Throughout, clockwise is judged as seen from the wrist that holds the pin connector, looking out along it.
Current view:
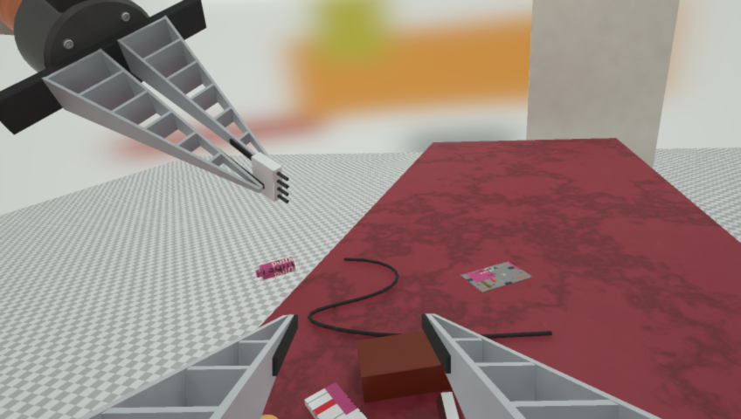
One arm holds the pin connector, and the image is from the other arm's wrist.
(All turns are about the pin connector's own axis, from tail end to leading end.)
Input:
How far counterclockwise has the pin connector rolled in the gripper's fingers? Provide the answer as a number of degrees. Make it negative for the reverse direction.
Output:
+15
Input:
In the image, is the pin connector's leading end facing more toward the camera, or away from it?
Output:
Toward
